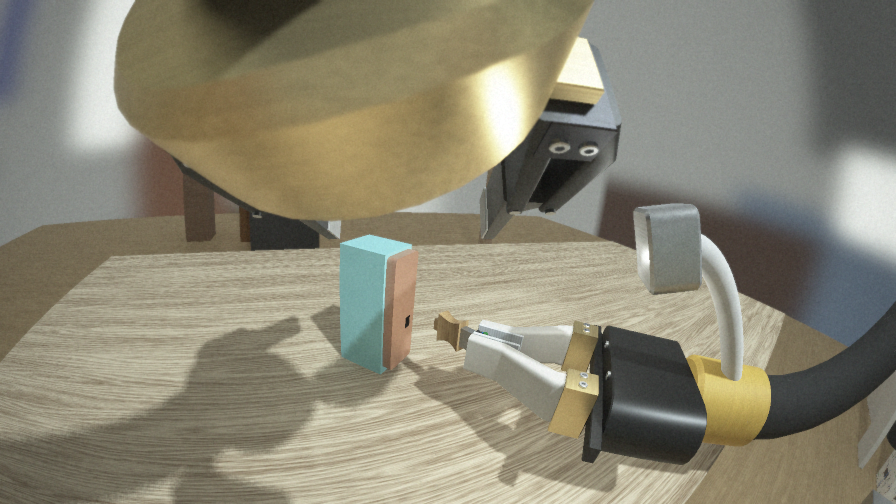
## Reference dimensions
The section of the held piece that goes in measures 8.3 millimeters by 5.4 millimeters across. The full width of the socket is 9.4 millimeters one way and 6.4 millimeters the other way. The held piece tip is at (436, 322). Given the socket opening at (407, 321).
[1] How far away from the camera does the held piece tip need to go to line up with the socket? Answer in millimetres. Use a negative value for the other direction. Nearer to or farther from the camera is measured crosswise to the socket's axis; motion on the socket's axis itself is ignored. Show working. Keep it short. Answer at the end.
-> Tip at (436, 322), socket at (407, 321)
Gap along the axis ≈ 28.4 mm
Pushed straight in, it lands at (400, 310)
Its miss has a component of 10.1 px toward the camera
Scale that way ≈ 0.58 px/mm
Offset = 10.1 / 0.58 = 17.4 mm
=> 17.4

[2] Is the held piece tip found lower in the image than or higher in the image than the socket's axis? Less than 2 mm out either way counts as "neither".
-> Higher

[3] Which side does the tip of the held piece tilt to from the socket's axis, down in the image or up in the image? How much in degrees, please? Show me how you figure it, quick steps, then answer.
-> Tip at (436, 322)
20 mm back along its center line: (458, 334)
If it were straight, that would be at (464, 331)
The difference has a component of 4.5 px down in the image
At about 1.55 px/mm, that's 4.5 / 1.55 = 2.9 mm
Its back end leans asin(2.9 / 20) = 8° that way, so its tip points up in the image
=> Up, 8 degrees

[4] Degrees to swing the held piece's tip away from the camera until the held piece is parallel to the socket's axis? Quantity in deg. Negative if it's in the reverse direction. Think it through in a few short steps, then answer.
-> If it were straight, the held piece would be seen about 71° from end-on
It's seen about 51° from end-on
Its back end leans 71 - 51 = 20° toward the camera, so its tip points away from the camera
=> -20

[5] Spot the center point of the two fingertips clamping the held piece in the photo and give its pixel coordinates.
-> (473, 343)

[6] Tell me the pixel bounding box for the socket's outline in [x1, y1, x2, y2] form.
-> [404, 314, 409, 328]

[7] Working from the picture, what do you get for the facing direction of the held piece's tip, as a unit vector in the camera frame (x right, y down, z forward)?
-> [-0.69, -0.23, 0.68]
